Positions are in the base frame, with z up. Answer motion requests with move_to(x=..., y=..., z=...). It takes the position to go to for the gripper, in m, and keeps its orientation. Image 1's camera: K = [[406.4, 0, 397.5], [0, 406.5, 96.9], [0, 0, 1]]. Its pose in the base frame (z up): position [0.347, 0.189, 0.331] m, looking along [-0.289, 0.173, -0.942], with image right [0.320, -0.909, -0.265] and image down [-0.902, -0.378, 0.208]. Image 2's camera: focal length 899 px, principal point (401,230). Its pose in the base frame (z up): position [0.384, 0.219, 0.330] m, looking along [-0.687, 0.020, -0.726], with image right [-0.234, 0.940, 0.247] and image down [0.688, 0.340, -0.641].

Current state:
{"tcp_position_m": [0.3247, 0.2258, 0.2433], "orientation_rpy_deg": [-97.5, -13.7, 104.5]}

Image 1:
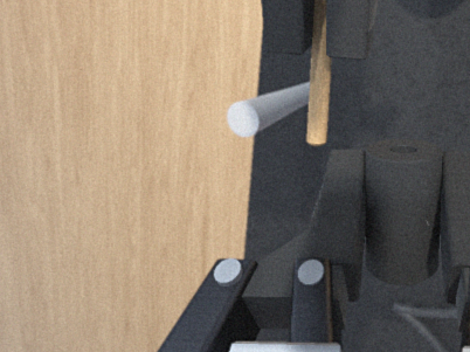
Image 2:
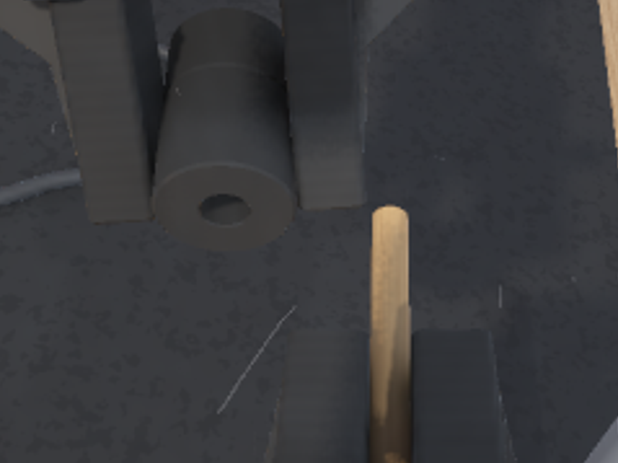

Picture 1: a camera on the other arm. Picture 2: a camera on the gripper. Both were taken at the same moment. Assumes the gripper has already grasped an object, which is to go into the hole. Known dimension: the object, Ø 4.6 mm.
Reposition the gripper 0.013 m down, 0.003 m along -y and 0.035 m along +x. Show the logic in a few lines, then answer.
Now at [0.3247, 0.2258, 0.2433]
Move by [0.0350, -0.0030, -0.0130]
x: 0.3247 + 0.0350 = 0.3597
y: 0.2258 - 0.0030 = 0.2228
z: 0.2433 - 0.0130 = 0.2303
Answer: move_to(x=0.3597, y=0.2228, z=0.2303)
